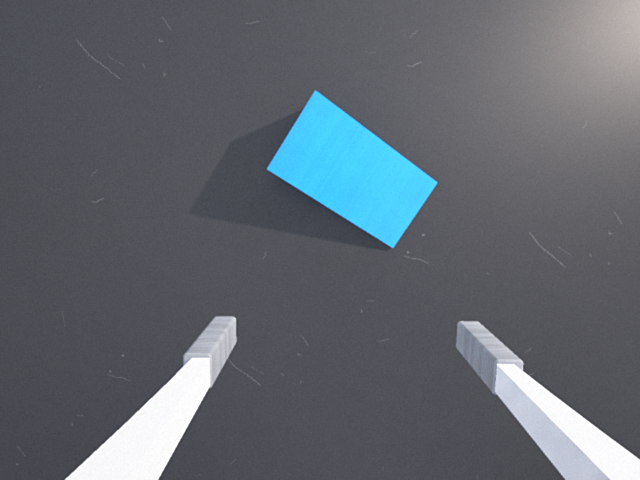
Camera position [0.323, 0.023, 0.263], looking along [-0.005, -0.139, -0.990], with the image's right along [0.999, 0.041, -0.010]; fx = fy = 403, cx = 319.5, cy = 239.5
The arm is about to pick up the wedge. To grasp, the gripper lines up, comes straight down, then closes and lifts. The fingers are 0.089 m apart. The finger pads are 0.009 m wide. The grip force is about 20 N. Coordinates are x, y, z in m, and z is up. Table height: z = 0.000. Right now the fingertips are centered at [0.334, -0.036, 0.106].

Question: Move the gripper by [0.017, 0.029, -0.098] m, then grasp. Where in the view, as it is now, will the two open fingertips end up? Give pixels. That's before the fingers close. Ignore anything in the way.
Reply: [296, 231] and [436, 234]

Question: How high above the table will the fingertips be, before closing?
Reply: 0.008 m

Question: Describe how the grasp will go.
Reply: It slips out of the fingers as they lift.

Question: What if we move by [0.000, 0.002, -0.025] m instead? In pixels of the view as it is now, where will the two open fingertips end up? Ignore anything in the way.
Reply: [248, 307] and [439, 310]

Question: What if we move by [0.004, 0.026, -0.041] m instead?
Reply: [262, 250] and [441, 254]
